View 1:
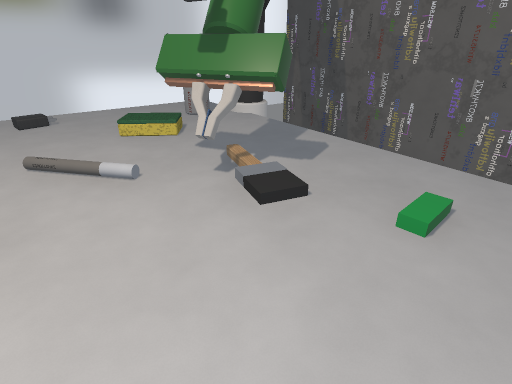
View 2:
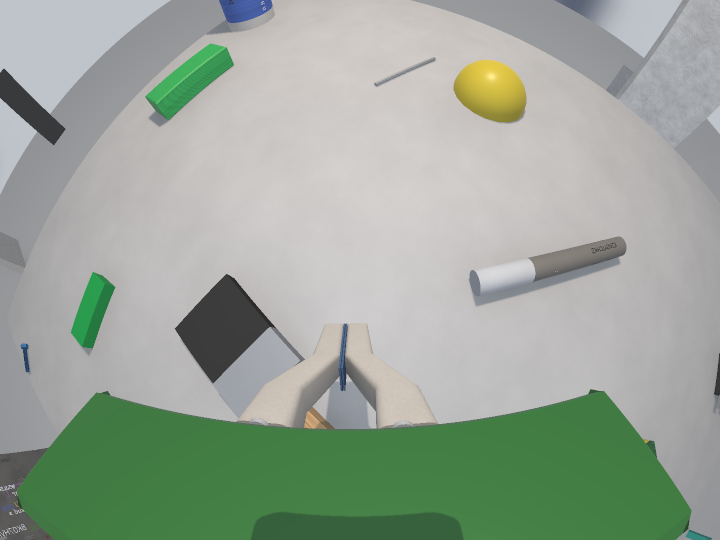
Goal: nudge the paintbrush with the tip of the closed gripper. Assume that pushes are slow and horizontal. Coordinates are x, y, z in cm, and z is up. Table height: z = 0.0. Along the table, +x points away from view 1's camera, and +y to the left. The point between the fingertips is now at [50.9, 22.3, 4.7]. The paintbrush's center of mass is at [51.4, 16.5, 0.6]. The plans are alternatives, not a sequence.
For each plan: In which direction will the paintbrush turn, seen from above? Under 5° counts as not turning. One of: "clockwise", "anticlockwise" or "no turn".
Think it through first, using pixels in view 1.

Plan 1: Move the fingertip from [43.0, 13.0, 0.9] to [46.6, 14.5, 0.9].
Center of mass: [258, 171]
Path: [299, 204] to [280, 187]
The line of the push goes through the center of mass.
That leaves almost no lever to turn it.
Answer: no turn

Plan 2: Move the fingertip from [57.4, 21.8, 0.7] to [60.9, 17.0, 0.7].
Center of mass: [258, 171]
Path: [218, 154] to [255, 146]
Looking along the push, its line passes 7.9 cm left of the center of mass.
Pushing on the left turns it clockwise.
Answer: clockwise

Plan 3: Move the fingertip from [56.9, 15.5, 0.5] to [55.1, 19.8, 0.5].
Center of mass: [258, 171]
Path: [266, 157] to [231, 162]
Looking along the push, its line passes 4.7 cm right of the center of mass.
Pushing on the right turns it counterclockwise.
Answer: anticlockwise

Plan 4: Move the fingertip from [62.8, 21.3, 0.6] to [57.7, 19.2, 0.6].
Center of mass: [258, 171]
Path: [225, 142] to [238, 154]
The line of the push goes through the center of mass.
That leaves almost no lever to turn it.
Answer: no turn
